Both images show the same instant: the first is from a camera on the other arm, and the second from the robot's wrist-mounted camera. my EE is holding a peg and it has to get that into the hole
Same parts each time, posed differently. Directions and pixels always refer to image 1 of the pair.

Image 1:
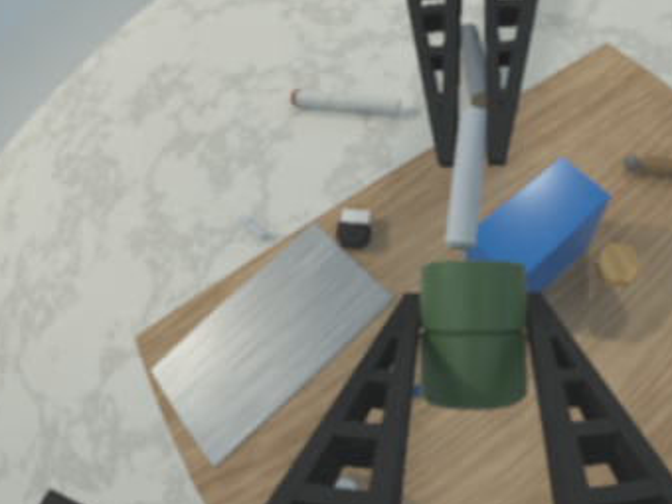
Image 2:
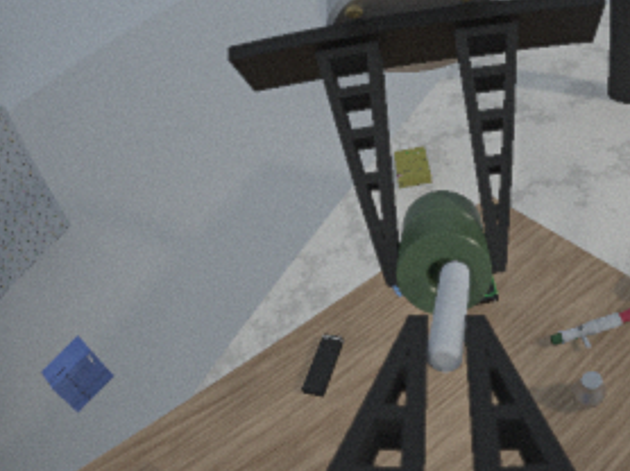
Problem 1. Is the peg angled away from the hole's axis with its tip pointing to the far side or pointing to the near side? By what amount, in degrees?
Near side, 0.1°

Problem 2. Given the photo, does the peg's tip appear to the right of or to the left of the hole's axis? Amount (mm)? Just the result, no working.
Left, 3.1 mm

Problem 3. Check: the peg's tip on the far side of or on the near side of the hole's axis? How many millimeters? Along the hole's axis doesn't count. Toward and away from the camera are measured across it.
Near side, 3.0 mm
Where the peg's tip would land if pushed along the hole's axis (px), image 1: (459, 264)

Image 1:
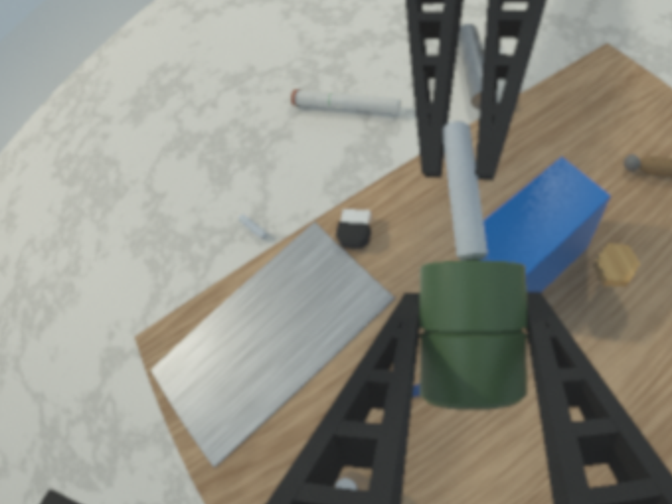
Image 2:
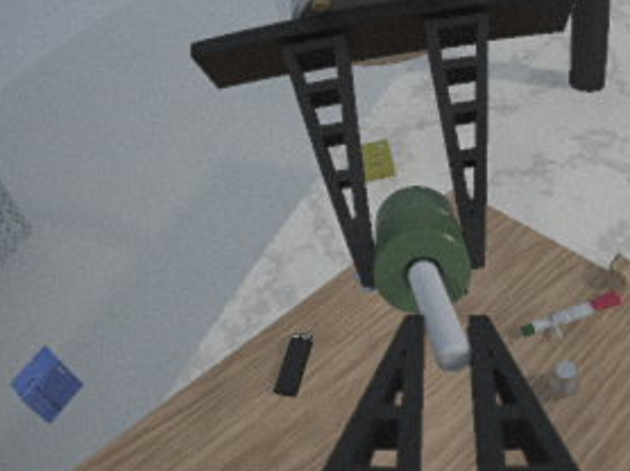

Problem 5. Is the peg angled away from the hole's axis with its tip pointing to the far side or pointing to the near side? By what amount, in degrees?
Near side, 1.6°

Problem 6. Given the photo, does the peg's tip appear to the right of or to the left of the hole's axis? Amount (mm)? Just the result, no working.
0.0 mm

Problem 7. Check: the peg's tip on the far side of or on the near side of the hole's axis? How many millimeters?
Near side, 1.7 mm
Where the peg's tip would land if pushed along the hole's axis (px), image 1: (472, 265)

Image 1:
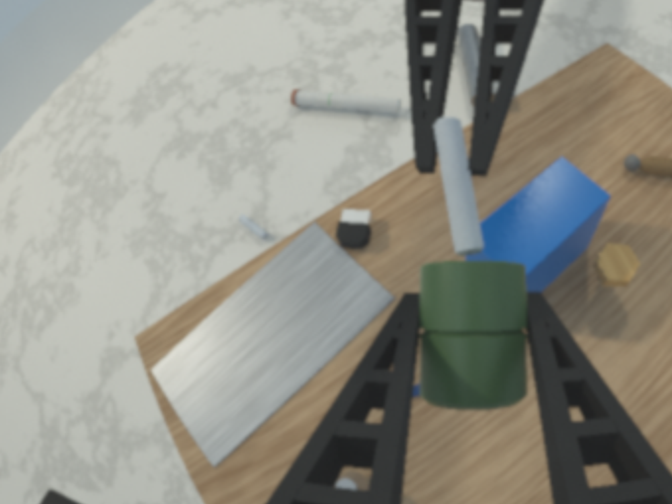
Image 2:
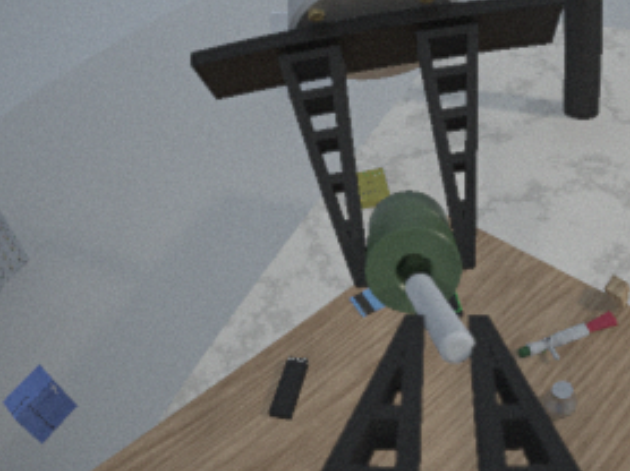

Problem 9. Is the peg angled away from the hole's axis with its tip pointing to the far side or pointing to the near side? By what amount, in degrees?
Far side, 4.5°

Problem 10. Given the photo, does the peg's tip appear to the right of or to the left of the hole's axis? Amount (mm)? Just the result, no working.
Left, 0.7 mm

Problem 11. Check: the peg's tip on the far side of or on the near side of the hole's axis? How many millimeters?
Far side, 2.2 mm
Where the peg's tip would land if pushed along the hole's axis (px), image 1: (470, 267)

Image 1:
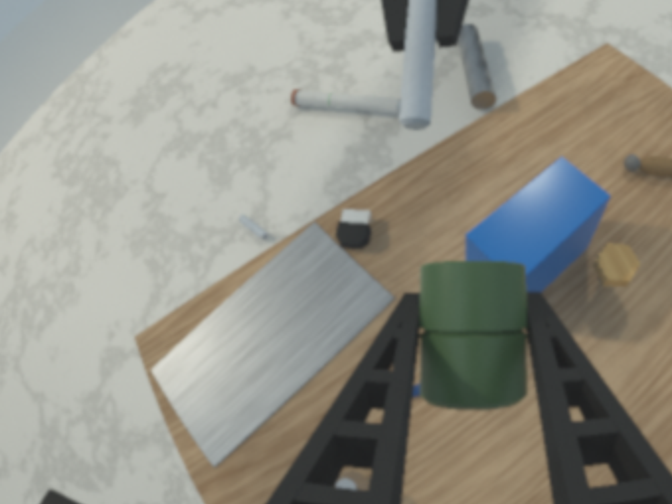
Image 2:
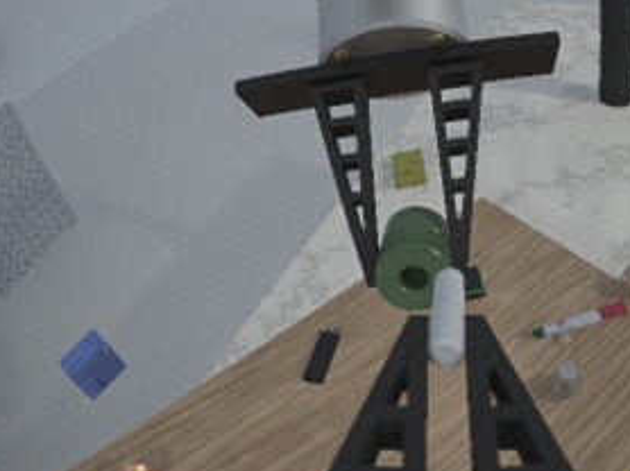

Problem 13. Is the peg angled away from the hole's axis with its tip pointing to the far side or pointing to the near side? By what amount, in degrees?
Far side, 5.9°

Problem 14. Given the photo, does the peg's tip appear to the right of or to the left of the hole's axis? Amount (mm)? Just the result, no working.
Left, 13.5 mm

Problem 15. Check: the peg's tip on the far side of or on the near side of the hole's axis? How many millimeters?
Near side, 15.0 mm
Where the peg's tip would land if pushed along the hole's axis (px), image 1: (410, 257)

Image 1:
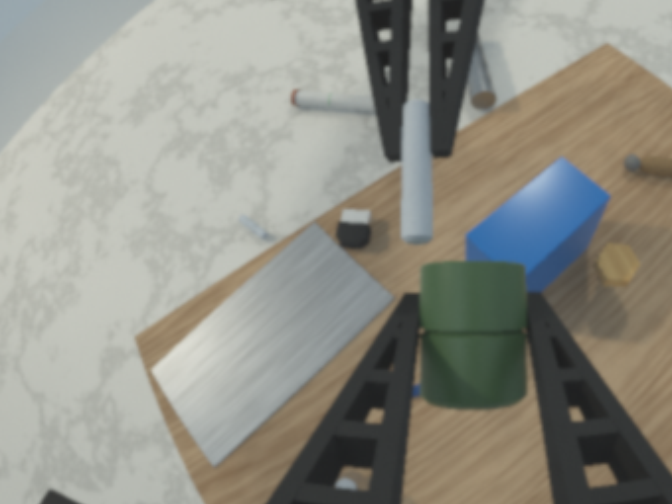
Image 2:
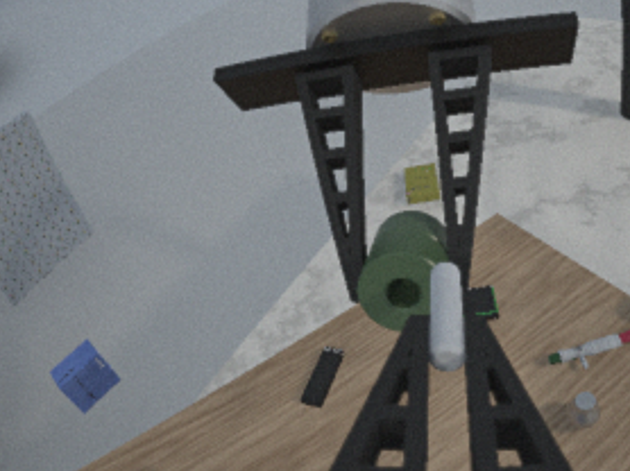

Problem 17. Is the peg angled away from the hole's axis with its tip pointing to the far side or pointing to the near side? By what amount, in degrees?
Near side, 2.4°

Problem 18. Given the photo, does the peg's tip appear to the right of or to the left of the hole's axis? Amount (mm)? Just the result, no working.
Left, 12.7 mm

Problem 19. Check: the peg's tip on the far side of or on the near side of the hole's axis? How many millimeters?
Near side, 7.0 mm
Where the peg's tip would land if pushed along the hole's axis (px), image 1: (417, 262)
